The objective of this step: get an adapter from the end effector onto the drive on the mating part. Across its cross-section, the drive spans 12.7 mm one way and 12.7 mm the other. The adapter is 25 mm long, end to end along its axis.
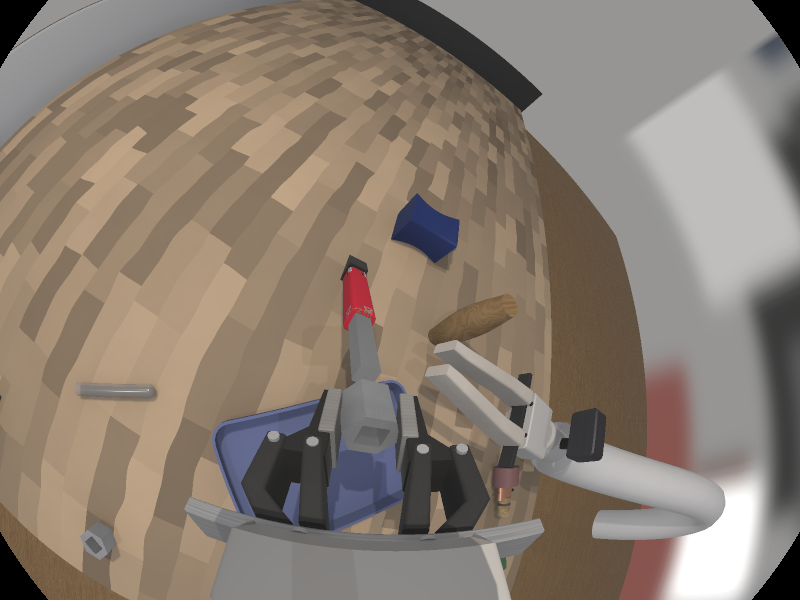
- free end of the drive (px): (366, 375)
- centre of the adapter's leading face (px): (366, 398)
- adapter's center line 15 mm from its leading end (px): (369, 420)
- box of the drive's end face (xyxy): [351, 363, 382, 387]
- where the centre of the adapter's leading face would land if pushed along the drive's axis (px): (363, 377)
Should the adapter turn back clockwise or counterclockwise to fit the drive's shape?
clockwise
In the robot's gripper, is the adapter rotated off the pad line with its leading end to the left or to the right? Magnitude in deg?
8° left
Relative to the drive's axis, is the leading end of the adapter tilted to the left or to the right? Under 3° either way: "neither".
neither
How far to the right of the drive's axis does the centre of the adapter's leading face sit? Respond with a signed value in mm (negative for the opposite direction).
-2
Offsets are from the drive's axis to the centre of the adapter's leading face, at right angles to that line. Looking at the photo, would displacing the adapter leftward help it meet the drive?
No
